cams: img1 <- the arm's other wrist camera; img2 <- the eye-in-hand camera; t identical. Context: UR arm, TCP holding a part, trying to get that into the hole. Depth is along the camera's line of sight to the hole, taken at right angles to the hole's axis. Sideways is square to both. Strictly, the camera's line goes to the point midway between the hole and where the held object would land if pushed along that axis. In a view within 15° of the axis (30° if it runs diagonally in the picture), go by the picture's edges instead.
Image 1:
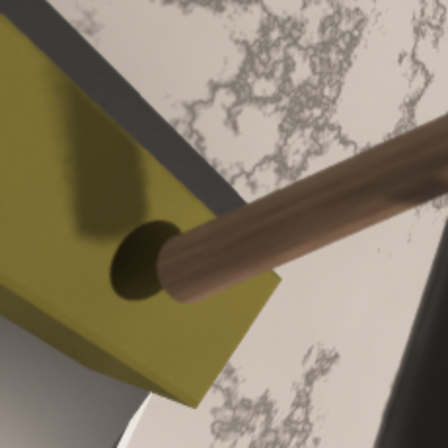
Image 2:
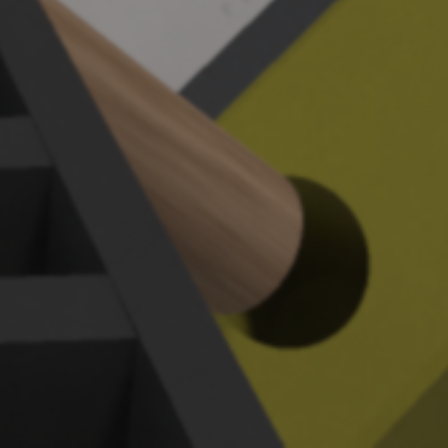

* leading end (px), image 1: [186, 268]
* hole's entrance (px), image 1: [149, 260]
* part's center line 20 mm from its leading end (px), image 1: [300, 218]
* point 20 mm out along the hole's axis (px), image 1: [242, 285]
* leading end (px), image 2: [241, 240]
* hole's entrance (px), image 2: [285, 259]
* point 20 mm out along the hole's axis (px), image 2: [227, 170]
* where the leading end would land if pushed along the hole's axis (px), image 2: [271, 282]
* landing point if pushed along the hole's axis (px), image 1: [139, 256]
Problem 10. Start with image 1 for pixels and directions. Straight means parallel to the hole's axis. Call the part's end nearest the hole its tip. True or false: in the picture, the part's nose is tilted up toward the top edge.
False
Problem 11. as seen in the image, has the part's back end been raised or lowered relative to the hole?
it's been raised.
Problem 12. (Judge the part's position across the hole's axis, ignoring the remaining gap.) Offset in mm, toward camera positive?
1.9 mm
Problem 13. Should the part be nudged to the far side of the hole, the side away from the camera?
Yes
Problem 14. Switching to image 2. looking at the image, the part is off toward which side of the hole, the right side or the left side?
the left side
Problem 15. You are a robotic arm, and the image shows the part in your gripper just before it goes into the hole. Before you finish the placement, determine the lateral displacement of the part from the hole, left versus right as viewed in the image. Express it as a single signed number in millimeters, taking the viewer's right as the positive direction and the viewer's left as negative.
-1.2 mm
